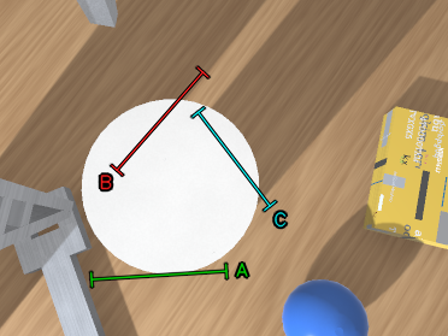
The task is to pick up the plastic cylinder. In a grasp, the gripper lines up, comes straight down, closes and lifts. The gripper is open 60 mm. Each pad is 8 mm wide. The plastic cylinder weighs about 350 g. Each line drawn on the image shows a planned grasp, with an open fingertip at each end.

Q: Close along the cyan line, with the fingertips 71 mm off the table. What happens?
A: It slips out as the fingers close.
